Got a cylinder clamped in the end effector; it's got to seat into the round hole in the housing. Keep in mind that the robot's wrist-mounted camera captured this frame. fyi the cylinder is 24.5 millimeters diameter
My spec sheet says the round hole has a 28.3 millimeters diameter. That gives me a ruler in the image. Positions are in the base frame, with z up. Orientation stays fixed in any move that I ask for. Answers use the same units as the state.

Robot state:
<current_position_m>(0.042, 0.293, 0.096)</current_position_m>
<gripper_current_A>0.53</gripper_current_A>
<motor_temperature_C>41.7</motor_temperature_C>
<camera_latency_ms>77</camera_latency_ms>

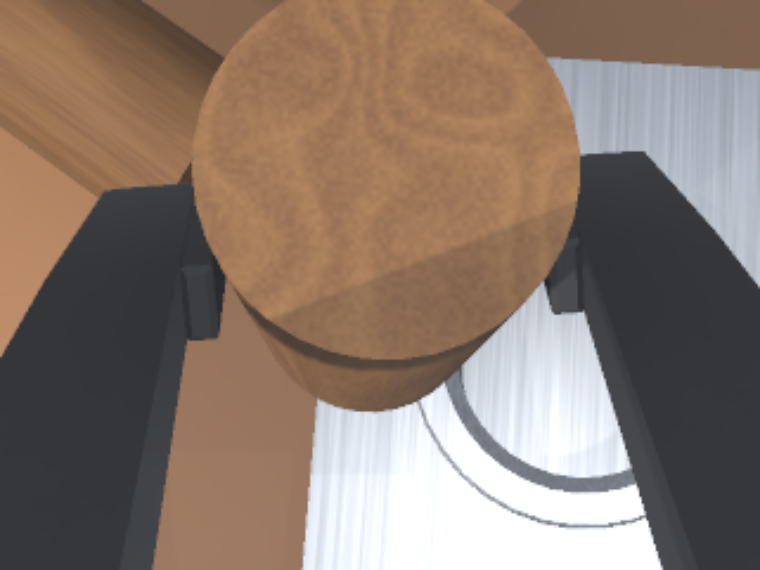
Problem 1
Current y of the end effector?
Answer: 0.293
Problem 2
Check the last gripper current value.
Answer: 0.53 A
